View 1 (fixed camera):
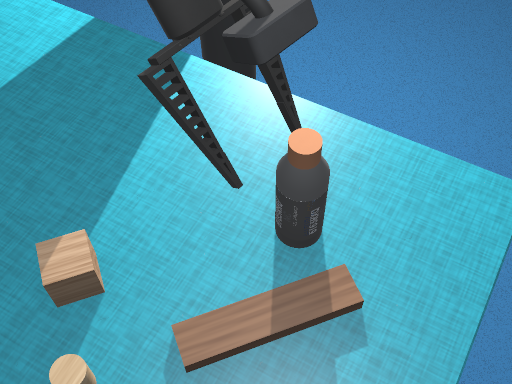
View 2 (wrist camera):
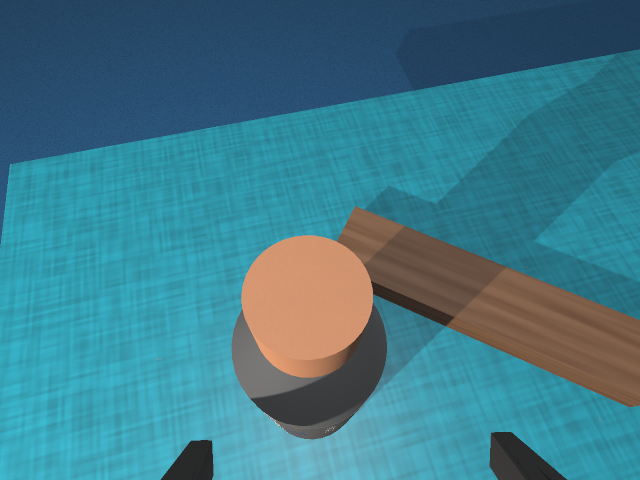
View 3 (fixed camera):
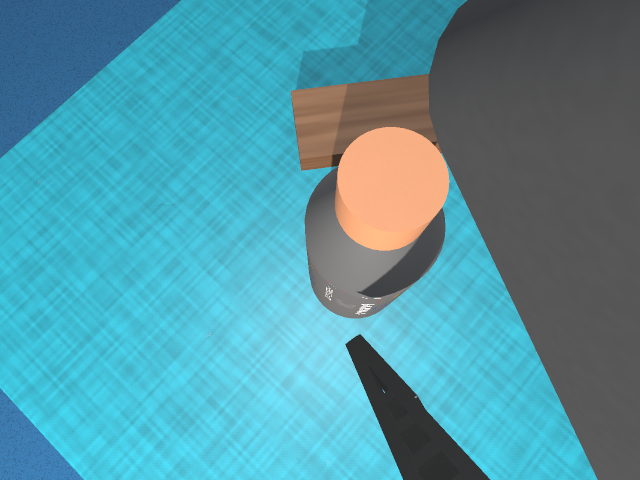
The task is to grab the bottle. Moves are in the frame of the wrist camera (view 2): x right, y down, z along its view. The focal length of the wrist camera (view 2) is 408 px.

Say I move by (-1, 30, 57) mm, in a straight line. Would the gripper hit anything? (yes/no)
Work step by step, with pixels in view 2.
Path of the gripper's tip: (352, 453) to (339, 454)
Height above the table: 96 mm to 31 mm
Nothing is in the way.
Answer: no
